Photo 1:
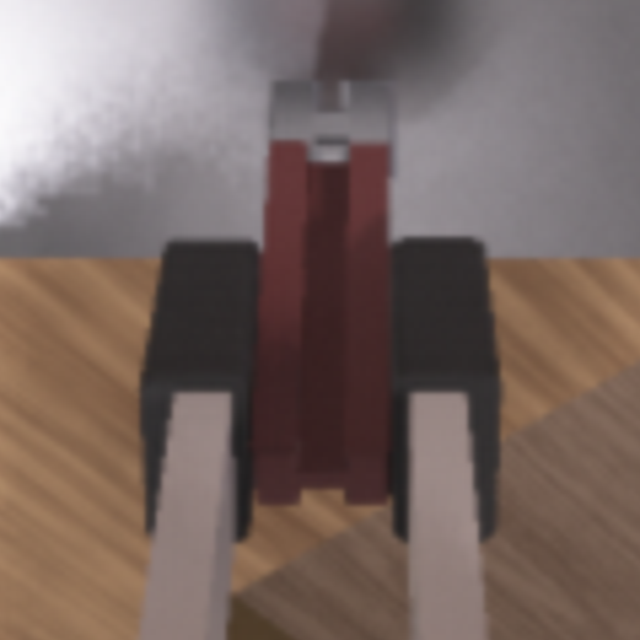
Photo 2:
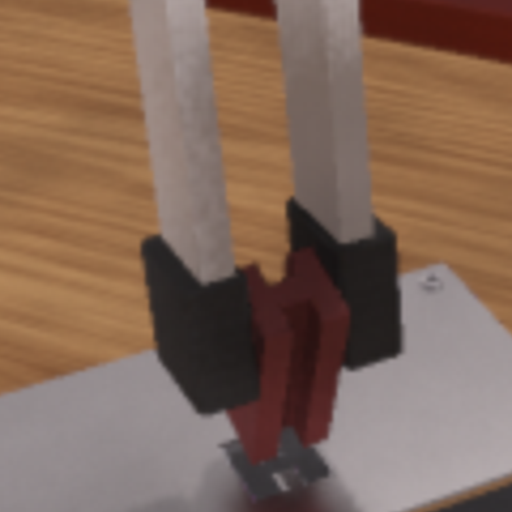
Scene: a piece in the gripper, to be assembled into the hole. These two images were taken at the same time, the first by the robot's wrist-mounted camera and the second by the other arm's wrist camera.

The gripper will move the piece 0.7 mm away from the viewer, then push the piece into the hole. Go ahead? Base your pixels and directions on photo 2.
Not yet. That move goes the wrong way. Swing the piece's back end 6° to the left and 16° away from the viewer, pivoting on its tip. Move the piece 0.7 mm toward the viewer. Then push it straight in.
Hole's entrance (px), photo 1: (331, 132)
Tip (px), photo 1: (329, 170)
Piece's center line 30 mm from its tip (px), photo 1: (322, 453)
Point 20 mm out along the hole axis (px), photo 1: (327, 265)
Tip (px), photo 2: (273, 421)
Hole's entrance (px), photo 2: (277, 458)
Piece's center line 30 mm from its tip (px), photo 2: (288, 301)
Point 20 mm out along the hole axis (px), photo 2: (271, 357)
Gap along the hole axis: 7.1 mm
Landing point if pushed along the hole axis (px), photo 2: (275, 455)
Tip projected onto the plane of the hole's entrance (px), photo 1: (330, 126)
